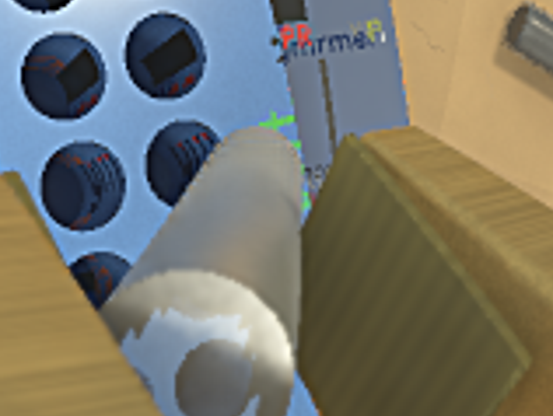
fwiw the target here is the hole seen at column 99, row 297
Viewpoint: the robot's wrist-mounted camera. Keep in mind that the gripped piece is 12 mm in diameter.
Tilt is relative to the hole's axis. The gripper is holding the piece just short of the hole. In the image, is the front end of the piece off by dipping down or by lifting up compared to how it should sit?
up

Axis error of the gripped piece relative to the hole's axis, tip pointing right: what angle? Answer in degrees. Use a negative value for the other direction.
23.9

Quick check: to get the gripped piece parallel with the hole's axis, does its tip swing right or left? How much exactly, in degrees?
23.9° left

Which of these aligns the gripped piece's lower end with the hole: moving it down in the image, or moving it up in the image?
down

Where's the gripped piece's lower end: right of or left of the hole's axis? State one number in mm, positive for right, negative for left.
10

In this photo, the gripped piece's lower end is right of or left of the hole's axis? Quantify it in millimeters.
10 mm right

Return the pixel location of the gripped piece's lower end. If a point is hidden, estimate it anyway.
[254, 177]

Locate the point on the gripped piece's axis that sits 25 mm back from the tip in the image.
[241, 216]

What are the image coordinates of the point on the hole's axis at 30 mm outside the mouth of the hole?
[150, 306]

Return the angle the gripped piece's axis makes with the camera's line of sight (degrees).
8.6

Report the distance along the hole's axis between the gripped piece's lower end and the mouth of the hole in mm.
Unclear from nearly end-on: roughly 32 to 50 mm. A side view would settle it.

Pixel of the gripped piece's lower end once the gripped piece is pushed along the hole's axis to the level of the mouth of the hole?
[160, 198]
